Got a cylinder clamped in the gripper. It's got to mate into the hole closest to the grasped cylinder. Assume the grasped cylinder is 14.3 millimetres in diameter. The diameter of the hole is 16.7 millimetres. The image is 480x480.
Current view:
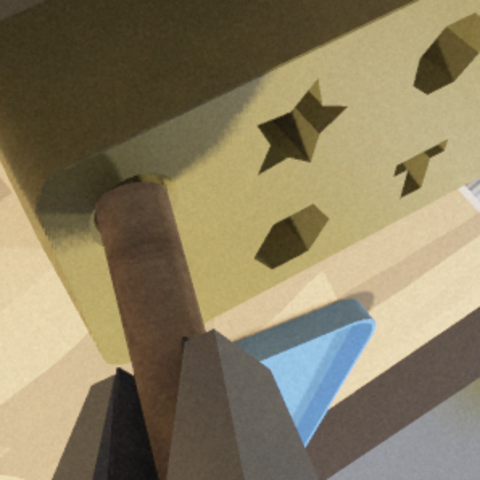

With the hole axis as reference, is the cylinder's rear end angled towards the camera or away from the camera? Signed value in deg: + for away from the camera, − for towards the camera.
10

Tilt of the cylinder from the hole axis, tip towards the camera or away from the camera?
Towards

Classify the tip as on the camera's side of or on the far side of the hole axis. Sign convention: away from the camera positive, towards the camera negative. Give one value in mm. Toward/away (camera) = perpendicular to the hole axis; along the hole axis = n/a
-7.9

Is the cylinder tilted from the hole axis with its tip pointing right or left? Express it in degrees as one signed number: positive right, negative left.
17

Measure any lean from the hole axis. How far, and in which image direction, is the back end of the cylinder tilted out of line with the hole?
17° to the left

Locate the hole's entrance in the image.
[134, 212]

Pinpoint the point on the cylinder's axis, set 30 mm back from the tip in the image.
[169, 350]

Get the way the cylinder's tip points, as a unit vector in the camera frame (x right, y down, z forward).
[-0.24, -0.93, 0.28]

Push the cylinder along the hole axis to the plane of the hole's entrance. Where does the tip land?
[122, 189]

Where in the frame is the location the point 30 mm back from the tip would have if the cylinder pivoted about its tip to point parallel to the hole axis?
[209, 318]
